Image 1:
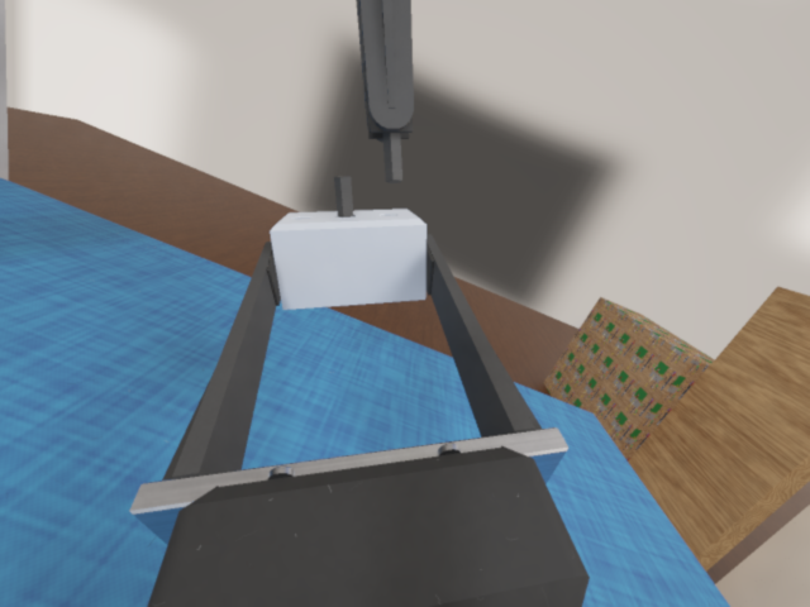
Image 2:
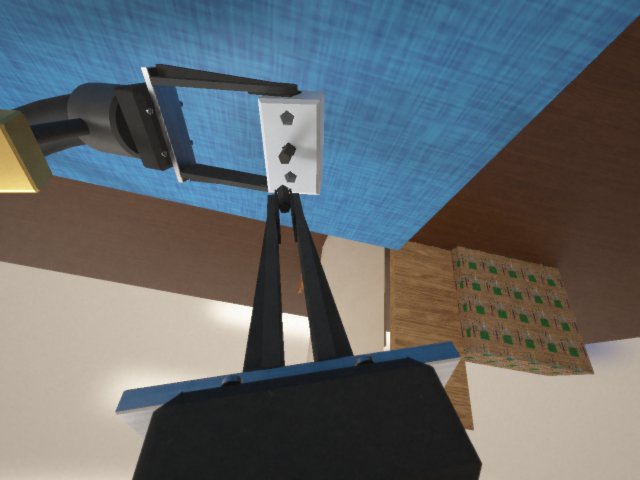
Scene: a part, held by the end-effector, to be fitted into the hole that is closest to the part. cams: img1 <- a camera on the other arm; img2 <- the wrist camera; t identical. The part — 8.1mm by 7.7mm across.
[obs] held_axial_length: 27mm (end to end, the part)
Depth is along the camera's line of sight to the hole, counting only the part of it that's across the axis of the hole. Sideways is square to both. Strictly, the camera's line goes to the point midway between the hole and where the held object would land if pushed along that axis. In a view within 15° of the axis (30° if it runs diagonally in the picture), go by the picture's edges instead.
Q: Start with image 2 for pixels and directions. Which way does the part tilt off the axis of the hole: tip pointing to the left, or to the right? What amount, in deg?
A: 12° left
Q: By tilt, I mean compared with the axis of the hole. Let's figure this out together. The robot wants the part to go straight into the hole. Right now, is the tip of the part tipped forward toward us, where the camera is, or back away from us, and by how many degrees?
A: Back away from us, 6 degrees.
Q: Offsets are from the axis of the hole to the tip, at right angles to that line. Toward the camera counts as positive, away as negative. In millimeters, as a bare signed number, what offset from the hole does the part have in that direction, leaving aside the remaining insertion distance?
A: -3.8
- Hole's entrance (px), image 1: (389, 214)
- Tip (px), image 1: (394, 181)
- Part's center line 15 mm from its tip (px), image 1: (392, 148)
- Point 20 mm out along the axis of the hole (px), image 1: (387, 171)
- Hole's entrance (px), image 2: (290, 177)
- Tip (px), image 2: (282, 189)
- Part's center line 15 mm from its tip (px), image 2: (283, 199)
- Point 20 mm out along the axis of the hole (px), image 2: (285, 189)
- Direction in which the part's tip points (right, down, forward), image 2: [-0.15, -0.59, 0.79]
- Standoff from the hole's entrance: 0.0152 m
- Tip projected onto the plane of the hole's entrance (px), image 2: (286, 180)
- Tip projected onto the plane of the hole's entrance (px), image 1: (395, 215)
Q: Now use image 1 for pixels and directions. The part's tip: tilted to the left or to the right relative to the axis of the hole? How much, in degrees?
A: 2° right
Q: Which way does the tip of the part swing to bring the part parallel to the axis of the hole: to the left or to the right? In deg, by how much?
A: 2° left
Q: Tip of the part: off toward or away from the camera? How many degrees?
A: Toward, 14°
